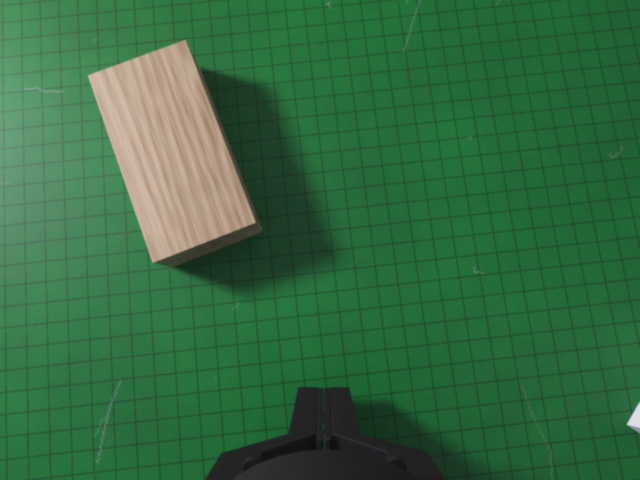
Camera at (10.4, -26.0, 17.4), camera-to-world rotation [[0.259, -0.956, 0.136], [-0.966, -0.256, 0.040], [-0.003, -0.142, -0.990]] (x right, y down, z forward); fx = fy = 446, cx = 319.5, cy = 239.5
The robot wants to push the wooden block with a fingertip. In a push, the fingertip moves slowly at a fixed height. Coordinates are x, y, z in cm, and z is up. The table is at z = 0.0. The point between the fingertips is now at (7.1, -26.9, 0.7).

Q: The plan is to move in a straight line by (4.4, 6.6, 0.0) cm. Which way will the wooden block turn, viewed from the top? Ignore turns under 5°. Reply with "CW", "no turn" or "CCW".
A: CW
